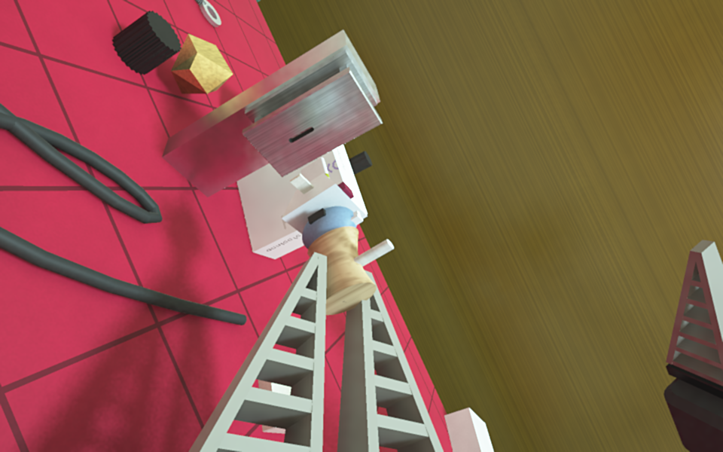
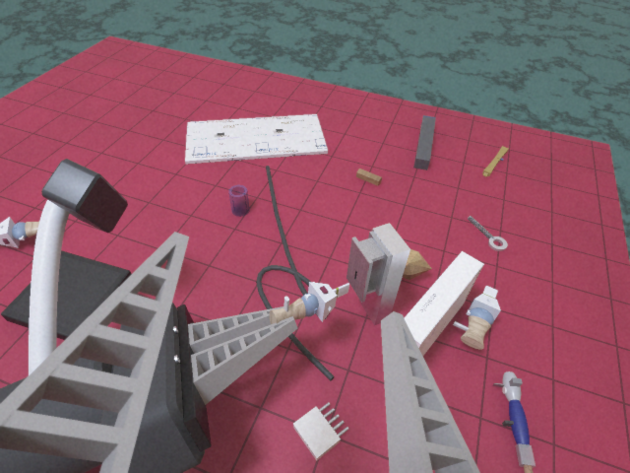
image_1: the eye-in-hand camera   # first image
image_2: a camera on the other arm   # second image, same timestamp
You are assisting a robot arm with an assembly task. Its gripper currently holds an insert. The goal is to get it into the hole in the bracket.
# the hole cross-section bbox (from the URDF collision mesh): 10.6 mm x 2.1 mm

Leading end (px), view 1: [311, 164]
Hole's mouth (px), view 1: [301, 134]
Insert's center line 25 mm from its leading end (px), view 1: [325, 213]
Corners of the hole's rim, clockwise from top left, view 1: [287, 139], [311, 126], [314, 130], [291, 143]
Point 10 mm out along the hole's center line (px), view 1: [301, 150]
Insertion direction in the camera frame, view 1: [-0.11, -0.70, 0.70]
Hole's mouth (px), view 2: [355, 275]
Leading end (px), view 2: [348, 287]
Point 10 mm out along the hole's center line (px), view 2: [343, 279]
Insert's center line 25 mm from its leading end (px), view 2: [317, 301]
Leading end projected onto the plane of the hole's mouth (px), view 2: [360, 283]
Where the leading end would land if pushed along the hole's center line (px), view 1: [310, 149]

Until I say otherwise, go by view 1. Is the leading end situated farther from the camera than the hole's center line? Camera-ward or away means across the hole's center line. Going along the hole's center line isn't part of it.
Yes

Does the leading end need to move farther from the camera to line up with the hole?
No

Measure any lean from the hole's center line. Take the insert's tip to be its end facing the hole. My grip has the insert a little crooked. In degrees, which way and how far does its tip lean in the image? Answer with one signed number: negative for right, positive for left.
7.7°

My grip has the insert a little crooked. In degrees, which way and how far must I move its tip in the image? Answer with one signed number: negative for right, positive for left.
-7.7°

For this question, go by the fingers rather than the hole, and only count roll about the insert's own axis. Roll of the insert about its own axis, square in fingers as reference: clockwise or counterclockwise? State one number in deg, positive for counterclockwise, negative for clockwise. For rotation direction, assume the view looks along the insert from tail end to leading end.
-26.5

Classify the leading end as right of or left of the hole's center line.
Right

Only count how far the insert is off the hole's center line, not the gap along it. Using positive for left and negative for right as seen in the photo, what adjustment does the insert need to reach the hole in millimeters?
+3.3 mm

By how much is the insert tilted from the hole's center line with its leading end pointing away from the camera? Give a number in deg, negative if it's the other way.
-2.8

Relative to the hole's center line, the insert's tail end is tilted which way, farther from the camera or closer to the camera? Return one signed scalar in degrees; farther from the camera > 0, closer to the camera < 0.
2.8

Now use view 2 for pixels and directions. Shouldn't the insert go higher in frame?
Yes

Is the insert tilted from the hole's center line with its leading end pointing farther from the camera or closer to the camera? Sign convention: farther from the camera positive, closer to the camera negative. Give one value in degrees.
7.7

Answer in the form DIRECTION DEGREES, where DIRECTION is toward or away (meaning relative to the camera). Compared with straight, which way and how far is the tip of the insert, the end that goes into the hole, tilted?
away 7.7
